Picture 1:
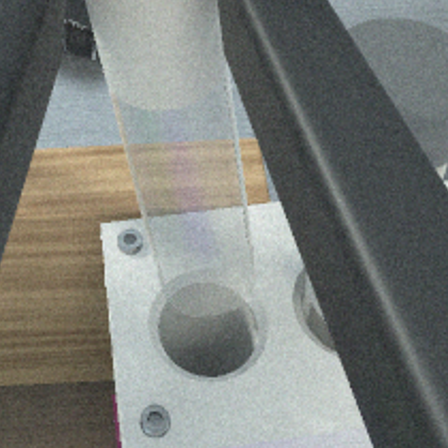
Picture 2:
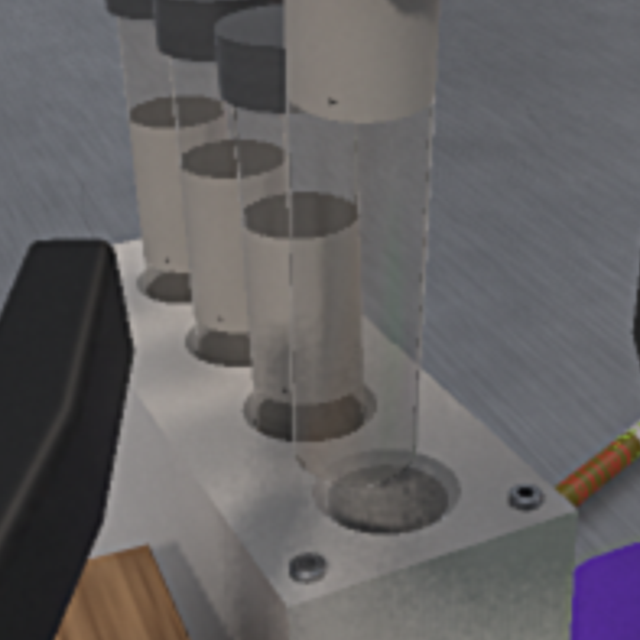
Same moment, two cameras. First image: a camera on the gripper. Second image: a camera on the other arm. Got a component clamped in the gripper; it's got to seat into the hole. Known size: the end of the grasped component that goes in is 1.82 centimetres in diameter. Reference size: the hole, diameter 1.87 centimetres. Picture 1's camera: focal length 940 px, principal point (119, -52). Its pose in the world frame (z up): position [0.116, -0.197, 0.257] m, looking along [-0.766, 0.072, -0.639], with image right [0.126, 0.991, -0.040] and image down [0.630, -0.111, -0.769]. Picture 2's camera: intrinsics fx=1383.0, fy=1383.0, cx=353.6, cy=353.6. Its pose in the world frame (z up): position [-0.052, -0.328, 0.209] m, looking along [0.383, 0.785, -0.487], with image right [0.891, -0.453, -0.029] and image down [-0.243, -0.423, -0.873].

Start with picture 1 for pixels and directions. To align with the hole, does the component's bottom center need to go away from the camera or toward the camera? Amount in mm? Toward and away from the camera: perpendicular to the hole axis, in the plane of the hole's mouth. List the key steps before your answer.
Picture 1: bottom at (207, 274), hole at (208, 322)
Picture 2: bottom at (354, 449), hole at (386, 489)
Let g be the gap along the axis, d the offset away from picture 1's camera, and s the offset to the right in picture 1
s ≈ -0.4 mm
In picture 1 it looks 8.2 mm out along the axis: 0.48 g + 0.88 d = 8.2
In picture 2 it looks 6.0 mm out along the axis: 0.82 g - 0.14 d + 0.55 s = 6.0
Solving: g = 8.4 mm, d = 4.7 mm
Answer: toward, 4.7 mm
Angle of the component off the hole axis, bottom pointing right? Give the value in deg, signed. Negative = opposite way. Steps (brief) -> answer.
Bottom at (207, 274)
50 mm back along its center line: (171, 95)
If it were straight, that would be at (214, 93)
The difference has a component of 42.2 px left
At about 6.61 px/mm, that's 42.2 / 6.61 = 6.4 mm
Its top leans asin(6.4 / 50) = 7° that way, so its bottom points right
Answer: 7
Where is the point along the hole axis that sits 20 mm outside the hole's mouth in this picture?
(210, 263)
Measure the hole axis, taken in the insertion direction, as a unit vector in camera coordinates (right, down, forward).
[0.04, 0.77, 0.64]
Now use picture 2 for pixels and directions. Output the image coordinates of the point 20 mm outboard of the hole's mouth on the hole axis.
(384, 374)
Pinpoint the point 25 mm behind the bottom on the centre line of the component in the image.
(356, 308)
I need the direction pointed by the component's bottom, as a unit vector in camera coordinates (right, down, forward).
[-0.01, 0.81, 0.59]
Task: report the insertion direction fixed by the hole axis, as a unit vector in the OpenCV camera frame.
[0.03, 0.87, 0.49]
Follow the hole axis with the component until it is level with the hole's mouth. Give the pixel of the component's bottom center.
(356, 496)
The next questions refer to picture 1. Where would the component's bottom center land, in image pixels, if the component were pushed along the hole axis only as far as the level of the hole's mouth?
(206, 298)
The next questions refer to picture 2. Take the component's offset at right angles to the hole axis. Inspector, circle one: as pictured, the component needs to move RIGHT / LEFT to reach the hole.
Right
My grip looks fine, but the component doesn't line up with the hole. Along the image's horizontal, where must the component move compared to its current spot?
To the right of it.
